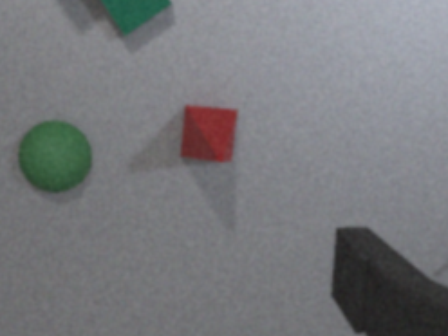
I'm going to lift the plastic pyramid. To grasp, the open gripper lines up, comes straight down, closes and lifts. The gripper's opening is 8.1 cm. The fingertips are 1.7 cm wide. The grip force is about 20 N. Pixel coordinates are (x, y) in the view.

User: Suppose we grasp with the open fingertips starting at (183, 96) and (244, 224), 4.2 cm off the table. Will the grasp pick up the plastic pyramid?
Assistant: Yes.
